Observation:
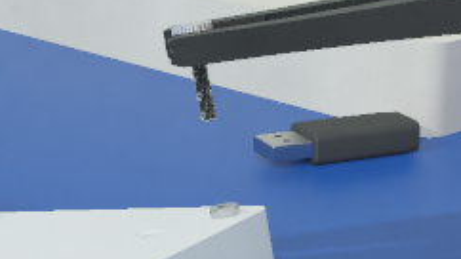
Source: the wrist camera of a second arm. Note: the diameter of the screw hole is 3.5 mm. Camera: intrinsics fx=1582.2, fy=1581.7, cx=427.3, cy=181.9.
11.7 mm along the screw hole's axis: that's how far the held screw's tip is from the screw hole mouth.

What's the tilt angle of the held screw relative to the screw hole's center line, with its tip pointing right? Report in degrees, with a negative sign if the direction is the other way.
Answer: +1
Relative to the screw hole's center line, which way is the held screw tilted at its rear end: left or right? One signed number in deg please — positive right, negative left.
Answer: -1
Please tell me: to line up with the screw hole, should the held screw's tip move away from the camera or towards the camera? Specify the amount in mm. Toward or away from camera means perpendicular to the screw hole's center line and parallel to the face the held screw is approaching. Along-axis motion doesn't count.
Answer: Towards, 28.4 mm
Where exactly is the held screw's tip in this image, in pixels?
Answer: [209, 120]
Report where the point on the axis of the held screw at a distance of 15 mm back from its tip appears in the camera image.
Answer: [193, 34]
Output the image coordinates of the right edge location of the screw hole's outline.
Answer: [160, 231]
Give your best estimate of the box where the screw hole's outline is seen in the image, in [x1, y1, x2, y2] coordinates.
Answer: [138, 230, 160, 236]
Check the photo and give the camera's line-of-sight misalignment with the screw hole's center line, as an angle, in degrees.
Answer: 78°
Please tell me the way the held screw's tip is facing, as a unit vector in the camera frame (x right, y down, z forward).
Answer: [0.16, 0.97, 0.18]
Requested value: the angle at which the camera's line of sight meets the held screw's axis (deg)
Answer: 83°
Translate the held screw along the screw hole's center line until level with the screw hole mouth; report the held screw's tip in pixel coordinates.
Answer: [220, 185]
